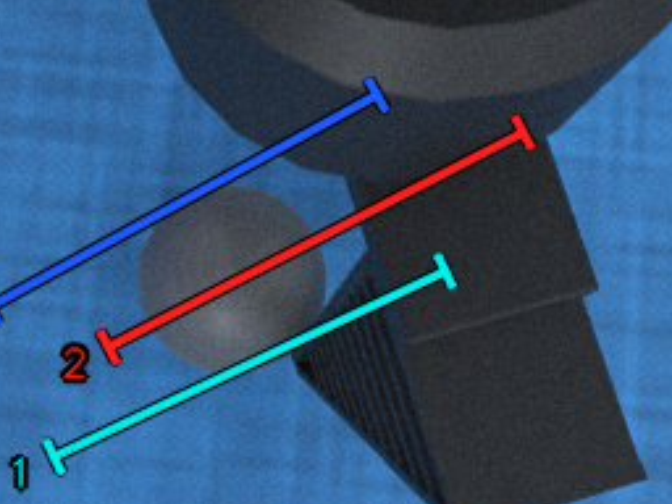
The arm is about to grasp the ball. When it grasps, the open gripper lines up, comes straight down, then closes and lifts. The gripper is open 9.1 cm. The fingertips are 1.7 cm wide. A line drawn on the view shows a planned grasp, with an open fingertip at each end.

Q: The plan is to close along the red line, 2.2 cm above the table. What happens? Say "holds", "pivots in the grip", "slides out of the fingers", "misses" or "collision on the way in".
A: holds
